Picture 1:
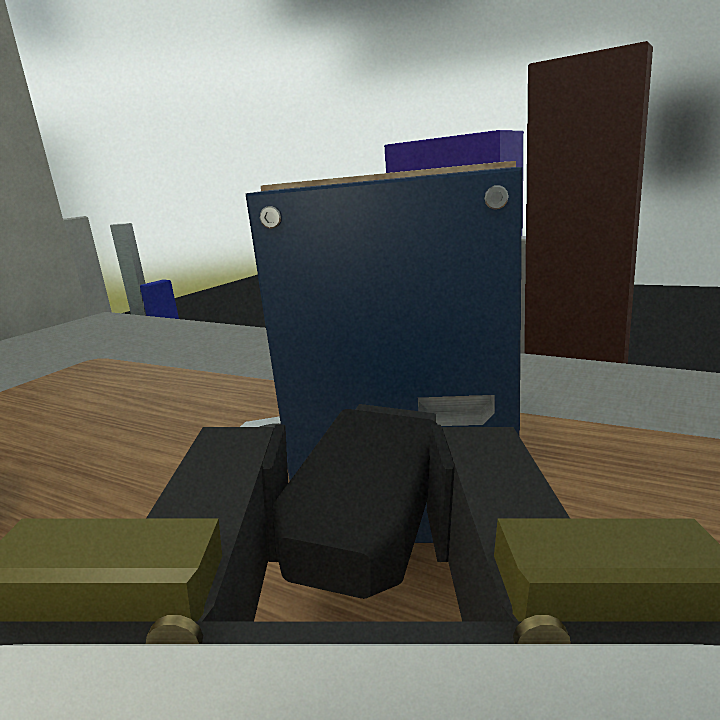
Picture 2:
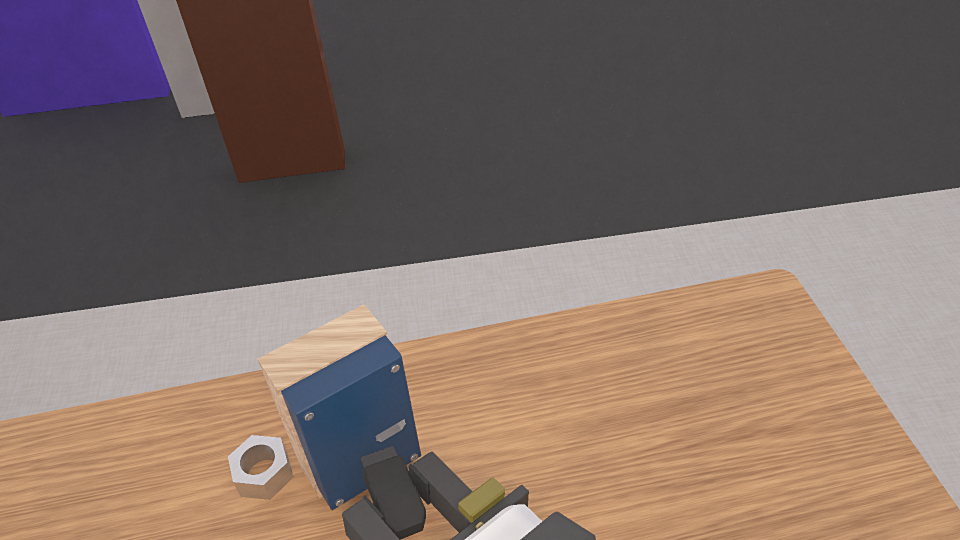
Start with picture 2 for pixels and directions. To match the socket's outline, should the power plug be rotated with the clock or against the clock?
against
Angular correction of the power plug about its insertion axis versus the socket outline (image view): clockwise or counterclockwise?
counterclockwise
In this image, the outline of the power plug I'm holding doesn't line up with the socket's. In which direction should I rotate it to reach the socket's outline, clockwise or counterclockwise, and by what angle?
Counterclockwise, 5°.
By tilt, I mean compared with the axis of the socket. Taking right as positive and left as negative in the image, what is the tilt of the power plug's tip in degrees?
10°
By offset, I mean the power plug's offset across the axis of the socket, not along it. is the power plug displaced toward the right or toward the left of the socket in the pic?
toward the left
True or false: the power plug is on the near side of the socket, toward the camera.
True
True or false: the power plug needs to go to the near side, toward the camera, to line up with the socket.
False
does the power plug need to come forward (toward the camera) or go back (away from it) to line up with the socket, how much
back, 5.1 mm
